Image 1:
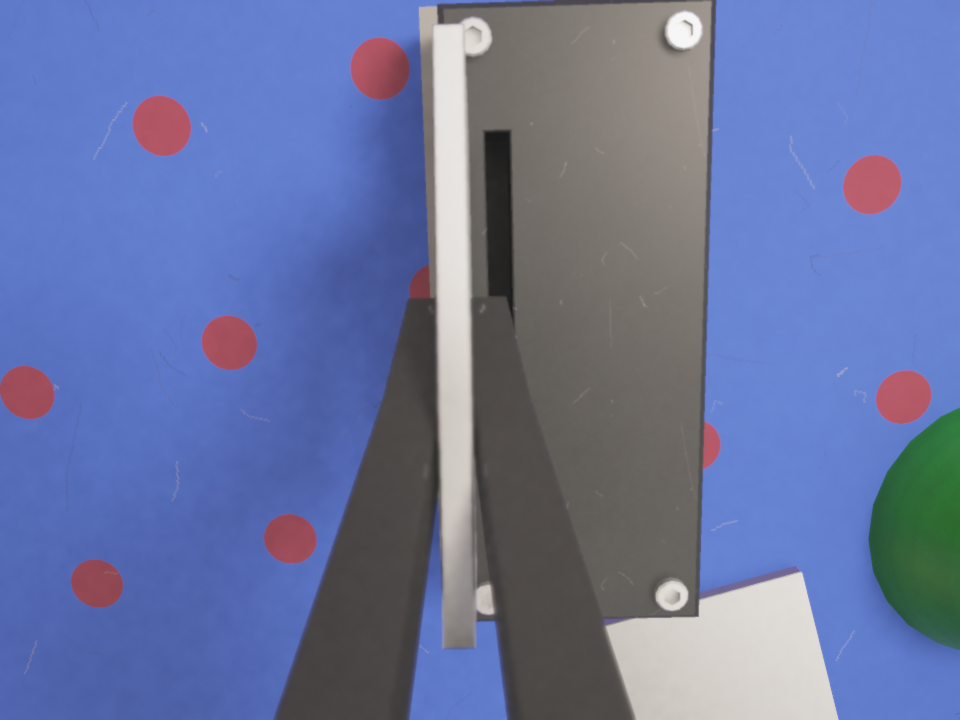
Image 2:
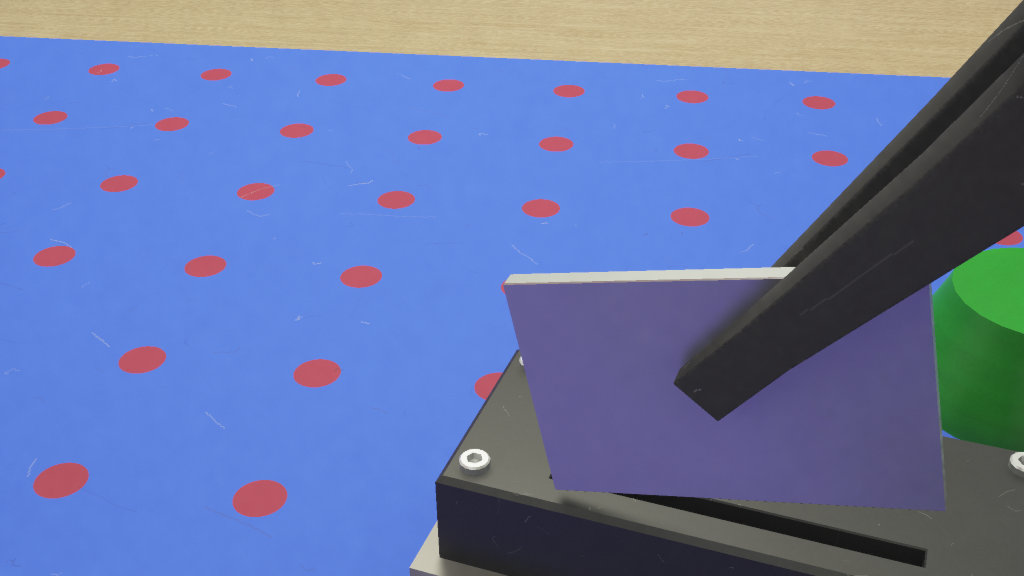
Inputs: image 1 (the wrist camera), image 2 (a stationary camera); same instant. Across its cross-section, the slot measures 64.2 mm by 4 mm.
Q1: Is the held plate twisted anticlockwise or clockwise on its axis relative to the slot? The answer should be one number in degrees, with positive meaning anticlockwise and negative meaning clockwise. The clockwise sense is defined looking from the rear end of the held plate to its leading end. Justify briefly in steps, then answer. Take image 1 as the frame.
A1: Across its leading end, its midline runs from (451, 353) to (472, 353)
Matched to the slot, that would run from (451, 353) to (472, 353)
So it's rolled about 0°
=> 0

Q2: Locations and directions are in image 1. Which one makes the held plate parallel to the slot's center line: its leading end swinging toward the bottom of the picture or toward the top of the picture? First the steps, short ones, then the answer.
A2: Leading end at (462, 353)
30 mm back along its center line: (456, 339)
If it were straight, that would be at (453, 399)
The difference has a component of 59.0 px toward the top of the picture
At about 8.48 px/mm, that's 59.0 / 8.48 = 7.0 mm
Its rear end leans asin(7.0 / 30) = 13° that way, so its leading end points toward the bottom of the picture
=> up

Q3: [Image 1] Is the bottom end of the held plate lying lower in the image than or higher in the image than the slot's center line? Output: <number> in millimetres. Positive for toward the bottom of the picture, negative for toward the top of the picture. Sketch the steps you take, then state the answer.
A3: Leading end at (462, 353), slot at (501, 331)
Gap along the axis ≈ 10.2 mm
Pushed straight in, it lands at (464, 342)
Its miss has a component of 10.9 px toward the bottom of the picture
Scale that way ≈ 5.93 px/mm
Offset = 10.9 / 5.93 = 1.8 mm
=> +1.8
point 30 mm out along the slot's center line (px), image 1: (505, 366)
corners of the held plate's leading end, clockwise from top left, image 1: (447, 150), (469, 149), (476, 561), (455, 562)
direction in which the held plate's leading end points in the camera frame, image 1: [-0.01, 0.04, 1.00]
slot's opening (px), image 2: (730, 512)
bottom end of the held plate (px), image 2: (739, 494)
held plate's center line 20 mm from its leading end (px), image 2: (721, 392)
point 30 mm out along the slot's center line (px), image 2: (748, 372)
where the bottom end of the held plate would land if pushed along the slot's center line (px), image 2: (733, 539)
